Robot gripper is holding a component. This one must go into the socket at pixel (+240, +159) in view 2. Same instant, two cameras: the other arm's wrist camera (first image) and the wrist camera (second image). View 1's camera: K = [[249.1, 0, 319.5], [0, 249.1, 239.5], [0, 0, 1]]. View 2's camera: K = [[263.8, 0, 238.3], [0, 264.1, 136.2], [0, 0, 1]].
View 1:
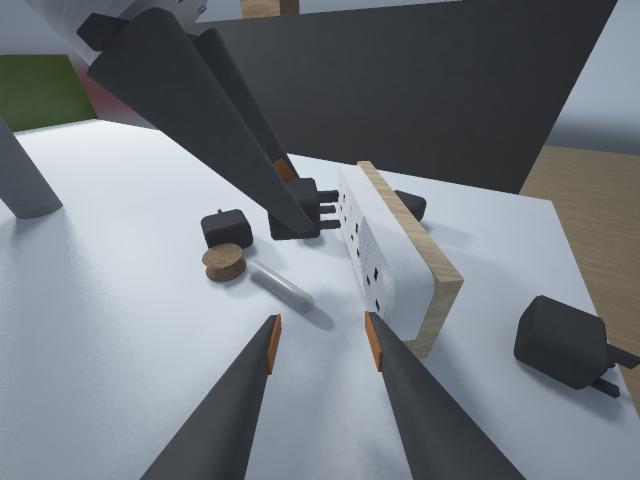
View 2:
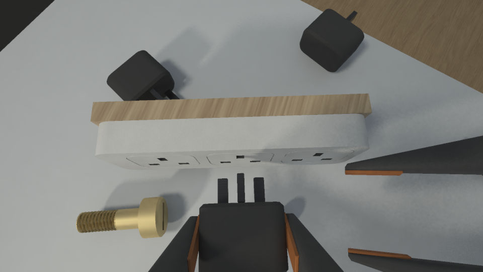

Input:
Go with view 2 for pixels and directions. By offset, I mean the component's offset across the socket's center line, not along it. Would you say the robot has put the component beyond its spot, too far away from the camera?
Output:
No
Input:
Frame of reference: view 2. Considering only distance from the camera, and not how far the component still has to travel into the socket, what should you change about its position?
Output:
Move it farther from the camera
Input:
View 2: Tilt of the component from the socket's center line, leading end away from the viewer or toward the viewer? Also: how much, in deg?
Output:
0°
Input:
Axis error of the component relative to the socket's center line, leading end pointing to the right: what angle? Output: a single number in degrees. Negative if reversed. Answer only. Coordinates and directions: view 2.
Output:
0
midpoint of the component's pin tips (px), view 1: (338, 205)
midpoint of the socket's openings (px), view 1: (355, 236)
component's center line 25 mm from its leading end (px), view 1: (304, 207)
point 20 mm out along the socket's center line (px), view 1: (332, 237)
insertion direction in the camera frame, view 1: [0.99, -0.07, 0.09]
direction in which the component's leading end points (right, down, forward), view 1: [0.99, -0.07, 0.09]
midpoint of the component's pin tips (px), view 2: (240, 176)
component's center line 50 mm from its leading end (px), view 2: (243, 270)
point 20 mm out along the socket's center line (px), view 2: (241, 187)
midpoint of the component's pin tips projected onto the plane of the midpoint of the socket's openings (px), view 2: (239, 149)
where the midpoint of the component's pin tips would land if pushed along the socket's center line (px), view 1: (358, 203)
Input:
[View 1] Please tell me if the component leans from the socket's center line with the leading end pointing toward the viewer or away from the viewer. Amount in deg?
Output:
0°
